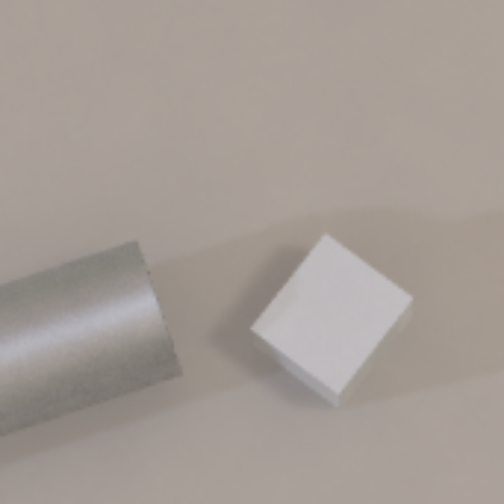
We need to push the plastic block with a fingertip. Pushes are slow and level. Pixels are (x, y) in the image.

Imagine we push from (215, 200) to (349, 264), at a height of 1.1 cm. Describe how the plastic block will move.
It slides, and turns clockwise by about 35° (seen from above).
